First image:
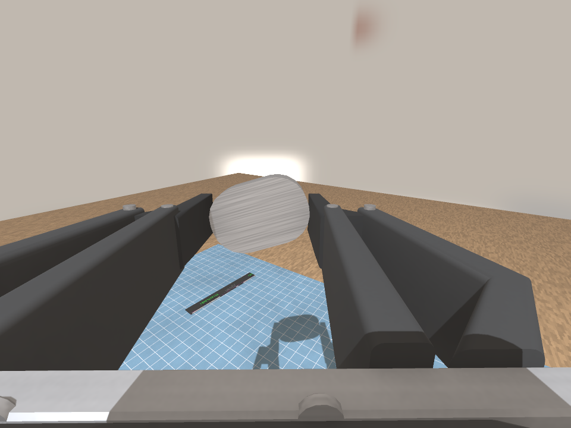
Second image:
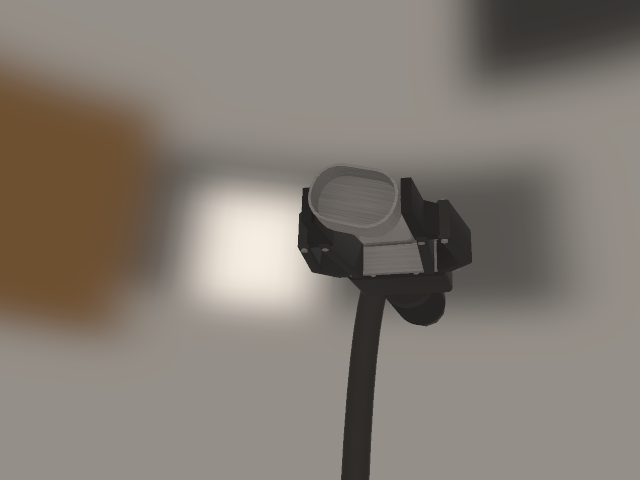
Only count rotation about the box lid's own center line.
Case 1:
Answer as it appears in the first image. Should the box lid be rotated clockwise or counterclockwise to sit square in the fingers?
clockwise
